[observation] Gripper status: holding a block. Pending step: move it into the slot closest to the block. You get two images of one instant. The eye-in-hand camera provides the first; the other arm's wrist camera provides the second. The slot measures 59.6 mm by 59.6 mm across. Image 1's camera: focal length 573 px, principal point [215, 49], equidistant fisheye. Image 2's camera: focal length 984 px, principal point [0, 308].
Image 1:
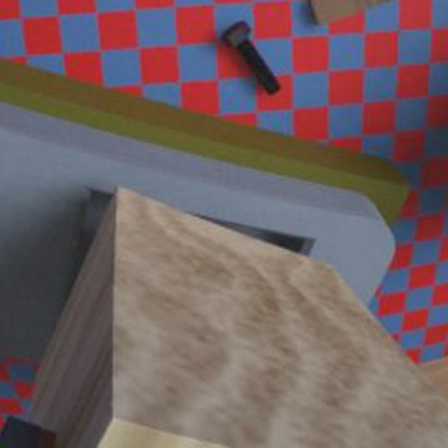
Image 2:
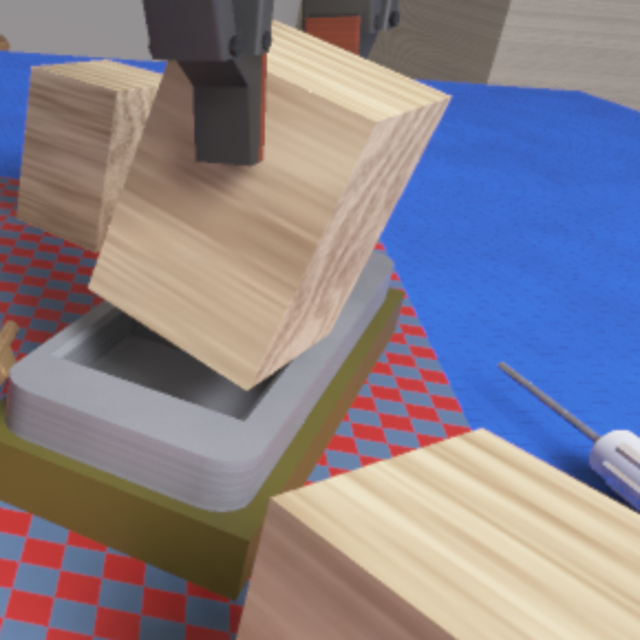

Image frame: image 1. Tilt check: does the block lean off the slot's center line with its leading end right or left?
Left
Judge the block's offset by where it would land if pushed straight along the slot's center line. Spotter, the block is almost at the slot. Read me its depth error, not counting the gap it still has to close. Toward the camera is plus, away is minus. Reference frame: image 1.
+6.9 mm
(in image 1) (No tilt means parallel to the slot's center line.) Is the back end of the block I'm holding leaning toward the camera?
Yes.
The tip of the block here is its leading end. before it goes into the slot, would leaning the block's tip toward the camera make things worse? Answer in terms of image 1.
no
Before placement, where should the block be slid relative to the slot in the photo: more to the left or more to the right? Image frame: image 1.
It should be slid more to the left.
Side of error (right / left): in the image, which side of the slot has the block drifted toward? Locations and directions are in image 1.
Right
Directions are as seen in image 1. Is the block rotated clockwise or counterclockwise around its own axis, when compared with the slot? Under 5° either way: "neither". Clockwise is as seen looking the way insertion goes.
Clockwise
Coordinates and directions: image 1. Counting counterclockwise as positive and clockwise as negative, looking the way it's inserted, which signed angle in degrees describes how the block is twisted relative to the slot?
-9°
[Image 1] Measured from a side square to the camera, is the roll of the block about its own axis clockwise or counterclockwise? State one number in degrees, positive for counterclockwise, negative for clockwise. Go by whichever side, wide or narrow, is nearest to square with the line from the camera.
-33
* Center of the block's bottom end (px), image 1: [181, 325]
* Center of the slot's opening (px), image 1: [172, 306]
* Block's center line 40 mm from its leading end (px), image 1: [202, 424]
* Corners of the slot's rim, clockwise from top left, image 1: [89, 194], [307, 243], [238, 387], [53, 352]
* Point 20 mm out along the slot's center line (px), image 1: [173, 354]
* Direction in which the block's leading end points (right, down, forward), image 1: [-0.15, -0.06, 0.99]
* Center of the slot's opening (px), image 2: [182, 350]
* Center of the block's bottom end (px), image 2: [211, 311]
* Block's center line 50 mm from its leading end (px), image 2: [272, 170]
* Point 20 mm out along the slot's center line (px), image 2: [192, 294]
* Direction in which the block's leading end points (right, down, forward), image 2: [-0.25, 0.82, 0.51]
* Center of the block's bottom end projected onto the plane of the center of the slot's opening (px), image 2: [202, 357]
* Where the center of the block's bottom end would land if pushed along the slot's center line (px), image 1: [180, 287]
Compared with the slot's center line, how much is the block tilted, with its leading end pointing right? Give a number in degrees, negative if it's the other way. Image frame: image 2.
-11
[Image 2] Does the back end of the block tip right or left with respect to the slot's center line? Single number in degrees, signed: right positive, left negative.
11
